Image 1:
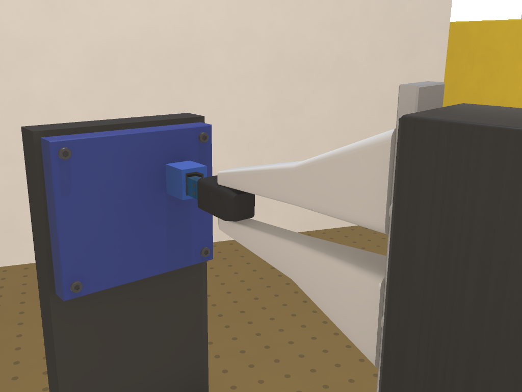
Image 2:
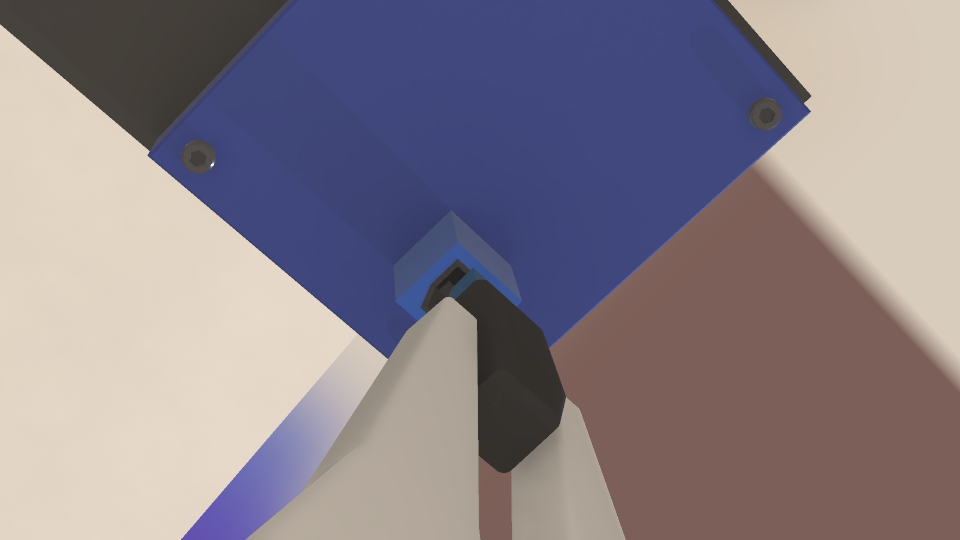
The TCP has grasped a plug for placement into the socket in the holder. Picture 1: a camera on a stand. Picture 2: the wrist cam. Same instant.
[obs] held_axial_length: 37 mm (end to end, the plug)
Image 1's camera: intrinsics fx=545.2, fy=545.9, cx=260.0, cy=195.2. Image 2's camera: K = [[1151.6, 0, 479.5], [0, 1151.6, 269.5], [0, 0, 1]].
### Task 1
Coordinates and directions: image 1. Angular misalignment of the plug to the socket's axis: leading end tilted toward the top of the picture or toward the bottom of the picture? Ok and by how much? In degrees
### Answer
Up, 1 degree
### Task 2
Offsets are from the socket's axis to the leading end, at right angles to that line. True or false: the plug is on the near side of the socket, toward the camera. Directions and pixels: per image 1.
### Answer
True
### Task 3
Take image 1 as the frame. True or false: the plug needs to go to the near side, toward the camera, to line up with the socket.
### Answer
False
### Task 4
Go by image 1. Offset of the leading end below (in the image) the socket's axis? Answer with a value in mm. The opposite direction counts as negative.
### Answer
+0.9
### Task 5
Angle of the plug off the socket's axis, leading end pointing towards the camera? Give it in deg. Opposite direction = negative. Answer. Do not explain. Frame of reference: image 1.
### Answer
0
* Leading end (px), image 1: [194, 184]
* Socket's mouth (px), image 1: [194, 182]
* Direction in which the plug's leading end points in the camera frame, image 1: [-0.62, -0.24, 0.75]
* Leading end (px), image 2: [474, 301]
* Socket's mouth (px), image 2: [459, 301]
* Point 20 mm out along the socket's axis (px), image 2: [470, 362]
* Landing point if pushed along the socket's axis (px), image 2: [472, 291]
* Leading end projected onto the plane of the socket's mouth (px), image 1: [189, 183]
